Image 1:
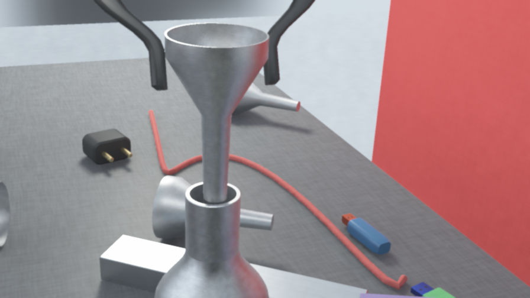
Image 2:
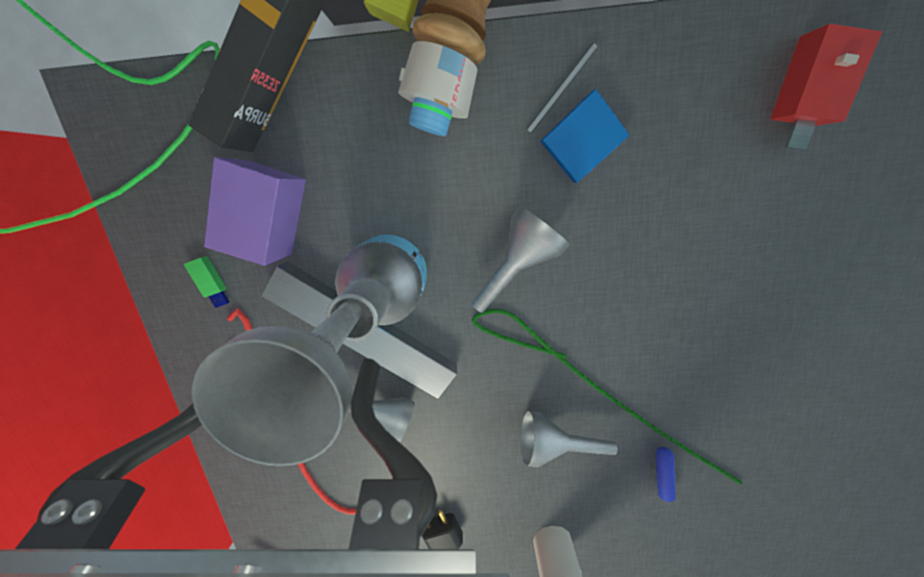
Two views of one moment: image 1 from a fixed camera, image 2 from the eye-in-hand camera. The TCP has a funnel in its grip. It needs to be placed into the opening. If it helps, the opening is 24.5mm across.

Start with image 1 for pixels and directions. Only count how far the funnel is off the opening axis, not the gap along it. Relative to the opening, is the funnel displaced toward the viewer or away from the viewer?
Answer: Toward the viewer
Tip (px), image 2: (350, 311)
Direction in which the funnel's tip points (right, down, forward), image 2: [0.00, -0.30, 0.95]
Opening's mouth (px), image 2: (351, 318)
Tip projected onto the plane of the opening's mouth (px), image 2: (350, 311)
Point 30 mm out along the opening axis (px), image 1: (213, 139)
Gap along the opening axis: 0.2 mm
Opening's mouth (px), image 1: (213, 193)
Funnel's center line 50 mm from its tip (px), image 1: (216, 104)
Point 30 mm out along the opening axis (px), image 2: (332, 342)

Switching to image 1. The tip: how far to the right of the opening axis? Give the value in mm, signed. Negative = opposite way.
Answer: 1.1
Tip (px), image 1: (215, 197)
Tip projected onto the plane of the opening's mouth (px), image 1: (215, 197)
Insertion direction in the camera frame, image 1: [-0.04, 0.92, 0.40]
